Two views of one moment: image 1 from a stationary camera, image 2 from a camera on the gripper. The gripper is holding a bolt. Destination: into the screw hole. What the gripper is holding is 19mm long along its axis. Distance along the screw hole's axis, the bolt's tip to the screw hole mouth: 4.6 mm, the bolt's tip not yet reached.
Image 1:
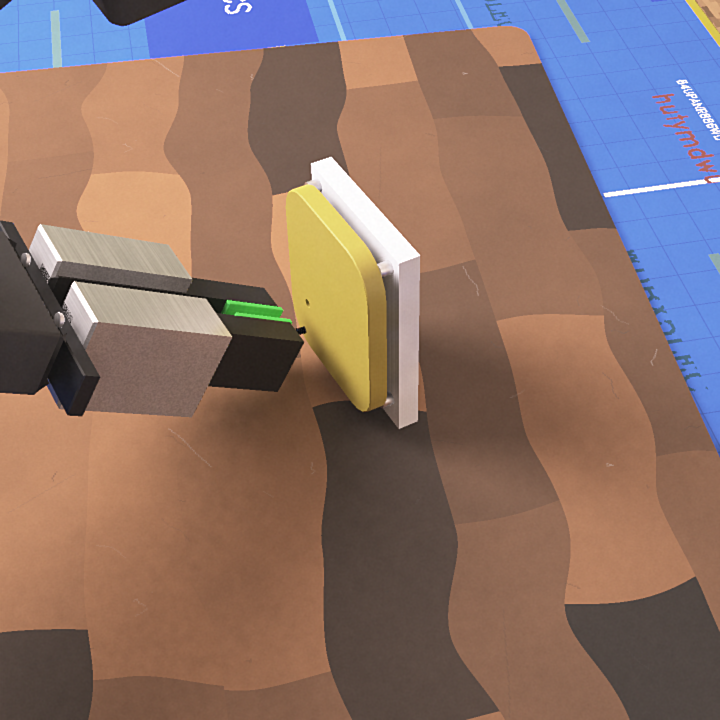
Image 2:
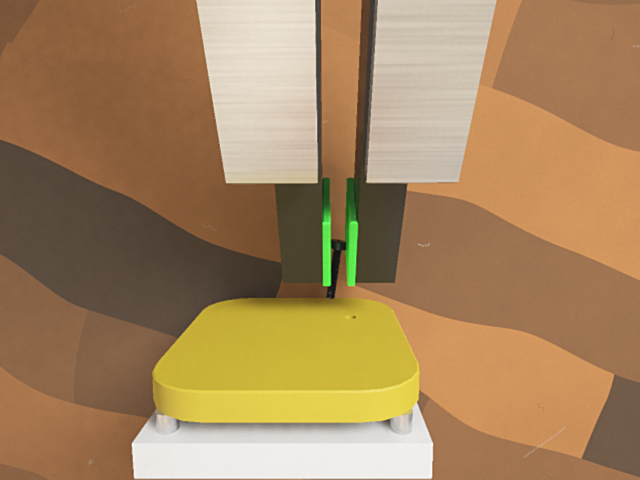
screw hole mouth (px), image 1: (307, 303)
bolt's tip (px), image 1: (305, 329)
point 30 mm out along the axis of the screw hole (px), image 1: (235, 330)
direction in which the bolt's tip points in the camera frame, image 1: [0.94, -0.25, 0.24]
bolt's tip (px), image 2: (330, 297)
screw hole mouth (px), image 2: (350, 317)
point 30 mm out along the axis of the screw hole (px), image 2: (350, 222)
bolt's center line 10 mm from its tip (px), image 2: (334, 268)
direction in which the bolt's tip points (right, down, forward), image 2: [-0.14, 0.98, 0.16]
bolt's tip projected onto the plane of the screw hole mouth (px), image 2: (330, 311)
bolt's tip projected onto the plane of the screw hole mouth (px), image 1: (316, 325)

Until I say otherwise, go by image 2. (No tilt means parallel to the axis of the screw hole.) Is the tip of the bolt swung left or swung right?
It's swung left.

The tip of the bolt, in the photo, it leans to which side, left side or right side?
left

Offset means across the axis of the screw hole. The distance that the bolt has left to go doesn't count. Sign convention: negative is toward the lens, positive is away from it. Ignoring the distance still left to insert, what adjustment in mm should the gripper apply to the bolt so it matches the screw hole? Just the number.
-6.2

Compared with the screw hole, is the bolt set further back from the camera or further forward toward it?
Further back

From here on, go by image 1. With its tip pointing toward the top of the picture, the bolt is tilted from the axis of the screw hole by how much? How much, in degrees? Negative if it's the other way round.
-6.3
